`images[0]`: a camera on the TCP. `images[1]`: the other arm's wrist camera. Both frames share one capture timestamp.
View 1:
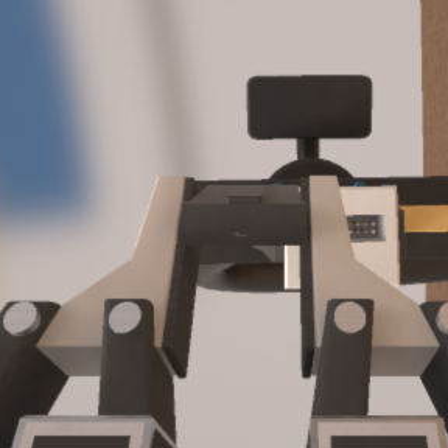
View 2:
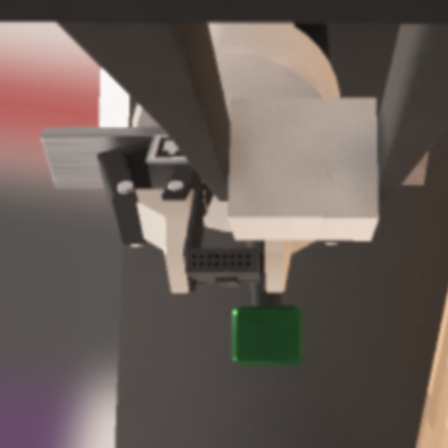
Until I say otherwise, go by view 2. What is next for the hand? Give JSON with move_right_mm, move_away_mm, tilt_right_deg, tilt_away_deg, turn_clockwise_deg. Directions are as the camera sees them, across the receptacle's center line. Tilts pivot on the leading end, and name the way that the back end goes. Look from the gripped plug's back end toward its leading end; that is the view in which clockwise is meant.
{"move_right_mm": 24.2, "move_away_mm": 3.8, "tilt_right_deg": -1, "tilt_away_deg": -8, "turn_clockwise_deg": -1}

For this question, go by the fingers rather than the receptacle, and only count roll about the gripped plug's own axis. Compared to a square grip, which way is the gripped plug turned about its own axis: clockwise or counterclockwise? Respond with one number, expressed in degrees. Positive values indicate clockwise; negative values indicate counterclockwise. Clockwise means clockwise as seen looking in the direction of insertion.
0
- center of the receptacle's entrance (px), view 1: [347, 228]
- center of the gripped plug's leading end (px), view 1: [253, 199]
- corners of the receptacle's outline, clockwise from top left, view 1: [309, 215], [384, 214], [385, 241], [310, 243]
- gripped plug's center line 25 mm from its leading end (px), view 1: [244, 223]
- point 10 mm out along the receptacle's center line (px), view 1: [352, 231]
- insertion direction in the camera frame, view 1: [-0.01, 0.08, 1.00]
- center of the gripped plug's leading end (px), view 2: [220, 260]
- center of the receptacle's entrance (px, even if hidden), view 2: [310, 194]
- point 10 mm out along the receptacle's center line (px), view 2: [309, 209]
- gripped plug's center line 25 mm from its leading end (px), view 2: [230, 270]
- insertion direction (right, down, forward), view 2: [-0.01, -0.22, -0.97]
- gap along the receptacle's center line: 26.1 mm
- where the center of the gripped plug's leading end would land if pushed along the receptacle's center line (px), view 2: [207, 229]
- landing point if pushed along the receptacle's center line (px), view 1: [258, 197]
